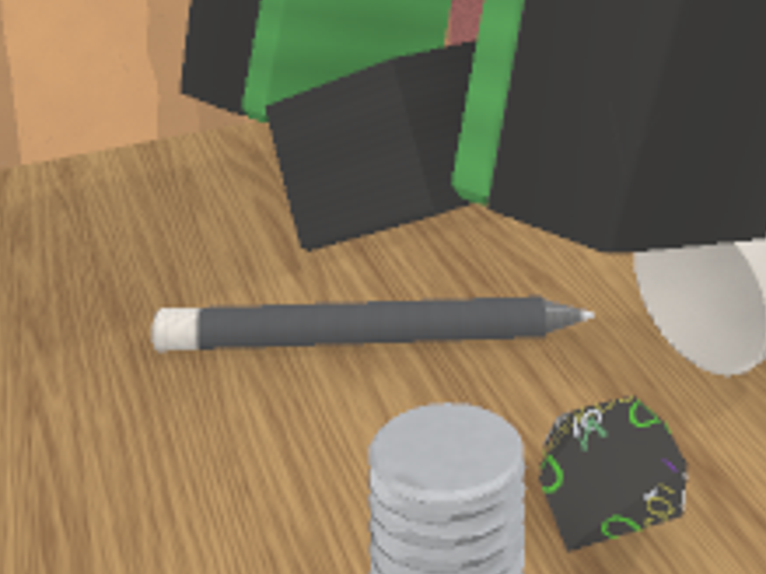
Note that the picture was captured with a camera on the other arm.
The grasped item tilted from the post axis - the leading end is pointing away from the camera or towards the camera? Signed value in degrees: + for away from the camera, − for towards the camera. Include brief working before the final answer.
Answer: If it were straight, the grasped item would be seen about 68° from end-on
It's seen about 89° from end-on
Its back end leans 89 - 68 = 21° away from the camera, so its leading end points towards the camera
Answer: -21

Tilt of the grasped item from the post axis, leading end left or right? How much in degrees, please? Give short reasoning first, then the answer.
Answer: Leading end at [444, 209]
10 mm back along its center line: [389, 12]
If it were straight, that would be at [442, 5]
The difference has a component of 55.5 px left
At about 20.72 px/mm, that's 55.5 / 20.72 = 2.7 mm
Its back end leans asin(2.7 / 10) = 16° that way, so its leading end points right
Answer: right, 16 degrees

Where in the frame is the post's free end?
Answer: [446, 444]

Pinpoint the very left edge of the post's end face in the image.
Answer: [369, 446]

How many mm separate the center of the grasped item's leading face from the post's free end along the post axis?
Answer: 12.4 mm

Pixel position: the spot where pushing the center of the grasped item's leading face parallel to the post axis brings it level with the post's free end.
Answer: [445, 444]
